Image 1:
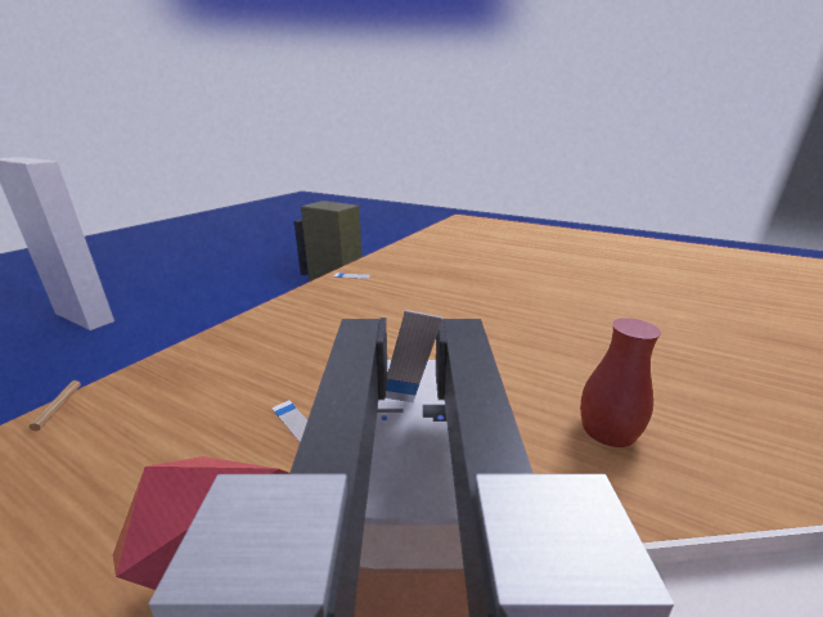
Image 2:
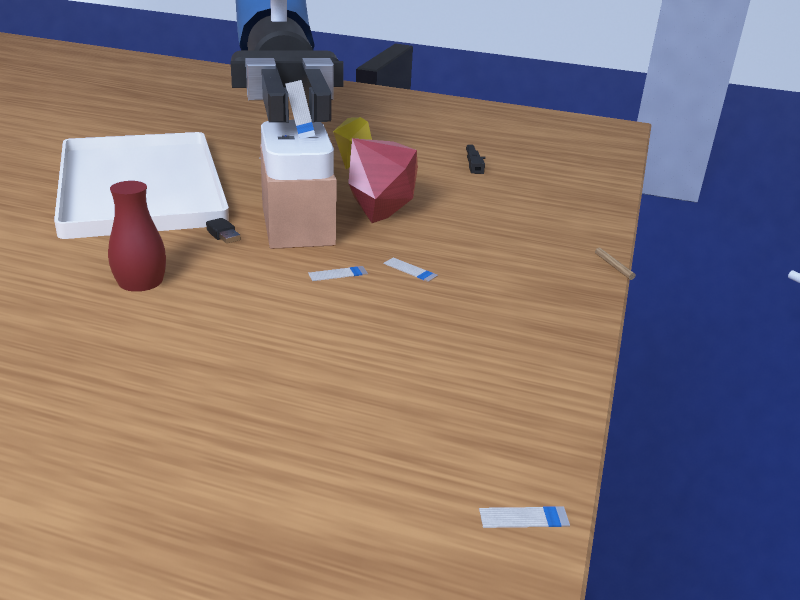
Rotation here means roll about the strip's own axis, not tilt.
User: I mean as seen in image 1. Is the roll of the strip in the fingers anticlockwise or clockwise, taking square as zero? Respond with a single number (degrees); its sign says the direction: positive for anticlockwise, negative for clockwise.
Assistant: -1
